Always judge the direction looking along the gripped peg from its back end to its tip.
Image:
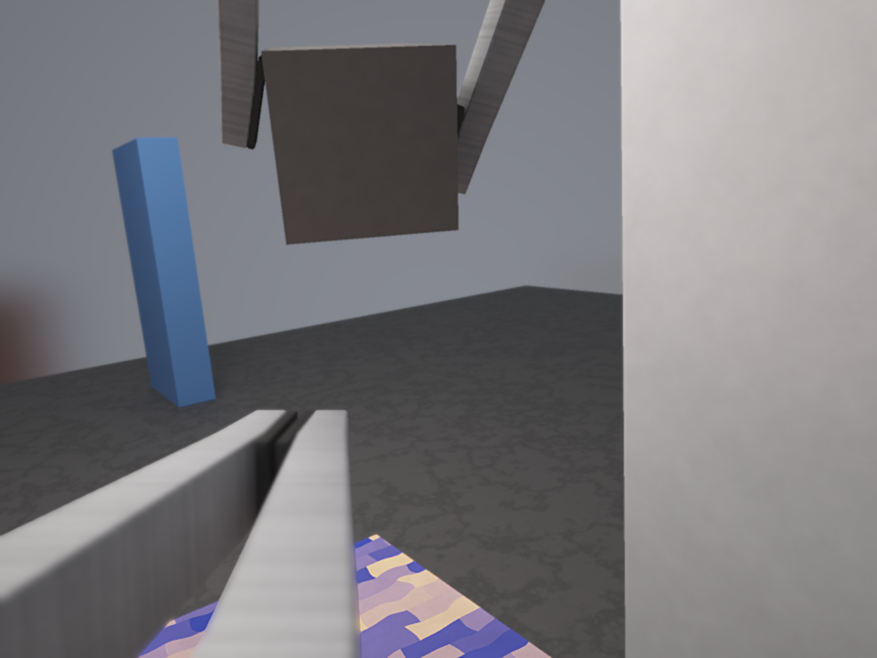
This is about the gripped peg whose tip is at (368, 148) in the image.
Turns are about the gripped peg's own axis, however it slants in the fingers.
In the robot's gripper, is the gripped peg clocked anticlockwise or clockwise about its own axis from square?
clockwise
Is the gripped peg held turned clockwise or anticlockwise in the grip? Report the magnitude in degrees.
clockwise, 16°
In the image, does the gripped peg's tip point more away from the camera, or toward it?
toward
